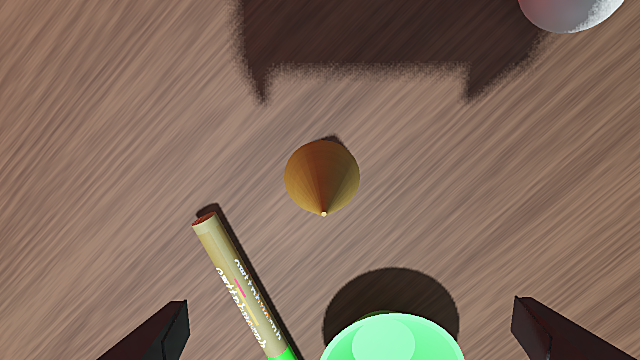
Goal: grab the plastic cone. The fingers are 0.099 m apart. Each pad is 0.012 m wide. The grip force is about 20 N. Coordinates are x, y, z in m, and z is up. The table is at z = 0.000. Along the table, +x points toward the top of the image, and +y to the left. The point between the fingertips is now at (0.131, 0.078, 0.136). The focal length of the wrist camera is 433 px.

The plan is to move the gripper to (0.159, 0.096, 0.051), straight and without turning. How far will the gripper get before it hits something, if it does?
All the way
